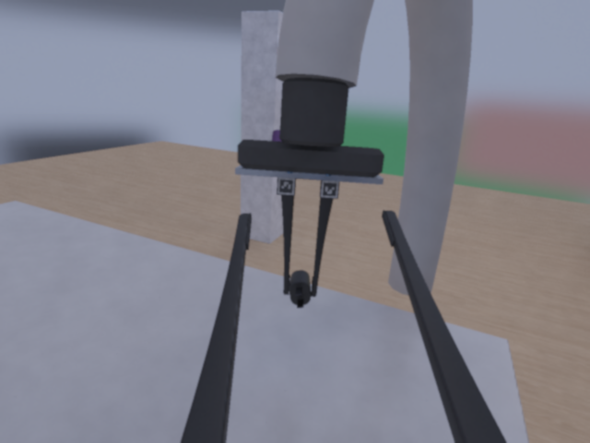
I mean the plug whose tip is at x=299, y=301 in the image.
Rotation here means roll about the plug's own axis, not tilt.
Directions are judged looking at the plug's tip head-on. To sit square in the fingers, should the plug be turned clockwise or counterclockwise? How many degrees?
Clockwise, 11°
